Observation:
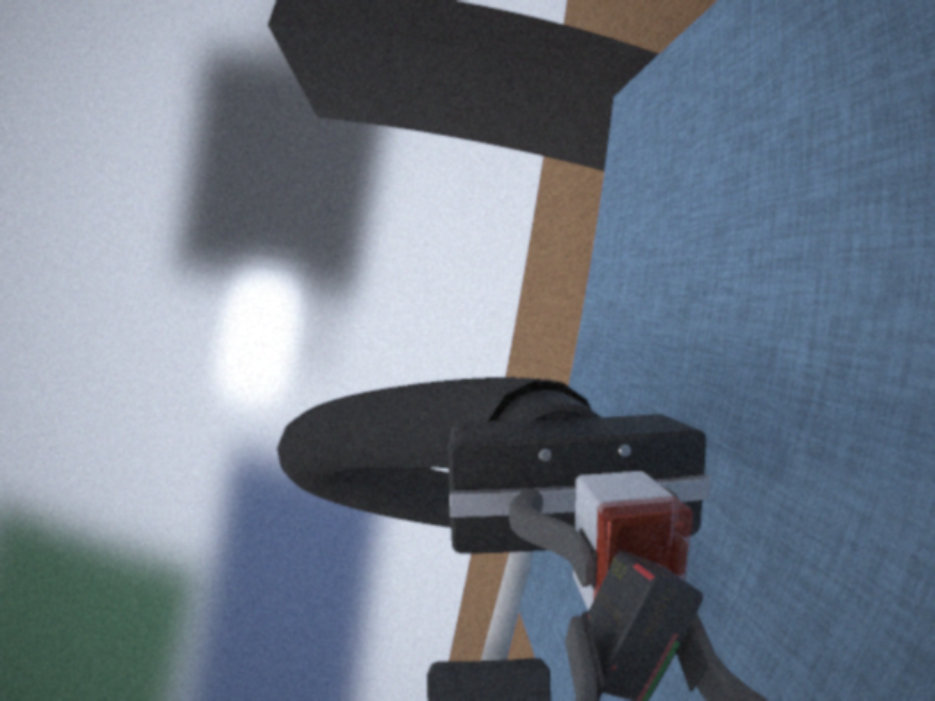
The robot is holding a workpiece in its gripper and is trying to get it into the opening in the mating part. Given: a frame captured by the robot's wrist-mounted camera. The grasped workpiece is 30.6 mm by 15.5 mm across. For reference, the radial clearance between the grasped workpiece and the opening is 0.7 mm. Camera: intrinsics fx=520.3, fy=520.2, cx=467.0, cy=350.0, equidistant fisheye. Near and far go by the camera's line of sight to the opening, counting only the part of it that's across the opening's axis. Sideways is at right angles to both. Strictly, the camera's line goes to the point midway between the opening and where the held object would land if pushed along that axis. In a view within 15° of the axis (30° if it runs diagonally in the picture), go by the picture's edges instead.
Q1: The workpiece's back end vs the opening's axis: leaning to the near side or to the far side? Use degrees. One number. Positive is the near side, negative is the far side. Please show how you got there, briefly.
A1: Leading end at (617, 607)
20 mm back along its center line: (642, 634)
If it were straight, that would be at (639, 646)
The difference has a component of 8.0 px to the near side
At about 3.08 px/mm, that's 8.0 / 3.08 = 2.6 mm
Its back end leans asin(2.6 / 20) = 7° that way, so its leading end points to the far side
So: 7
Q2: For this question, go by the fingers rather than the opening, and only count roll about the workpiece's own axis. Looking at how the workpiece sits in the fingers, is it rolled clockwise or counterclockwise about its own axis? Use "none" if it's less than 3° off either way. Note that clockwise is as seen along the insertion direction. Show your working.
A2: Across its leading end, its midline runs from (593, 652) to (640, 559)
Square in the fingers, that would run from (615, 654) to (618, 557)
So it's rolled about 26° clockwise
So: clockwise
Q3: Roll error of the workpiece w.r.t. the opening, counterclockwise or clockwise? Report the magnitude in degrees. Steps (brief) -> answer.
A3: Across its leading end, its midline runs from (593, 652) to (640, 559)
Matched to the opening, that would run from (615, 654) to (618, 557)
So it's rolled about 26° clockwise
So: clockwise, 26°
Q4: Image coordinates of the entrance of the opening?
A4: (647, 578)
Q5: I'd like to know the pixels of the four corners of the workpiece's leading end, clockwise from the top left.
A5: (618, 551), (662, 567), (615, 659), (571, 645)
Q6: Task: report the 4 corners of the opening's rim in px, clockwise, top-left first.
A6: (622, 529), (680, 523), (669, 622), (614, 630)
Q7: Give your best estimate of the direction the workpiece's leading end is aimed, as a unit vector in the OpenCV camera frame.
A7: [-0.03, 0.14, 0.99]
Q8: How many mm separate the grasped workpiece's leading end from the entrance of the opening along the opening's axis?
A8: 4.3 mm
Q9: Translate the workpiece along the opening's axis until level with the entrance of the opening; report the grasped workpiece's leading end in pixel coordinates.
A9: (613, 600)
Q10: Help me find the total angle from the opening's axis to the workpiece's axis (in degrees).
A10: 10°
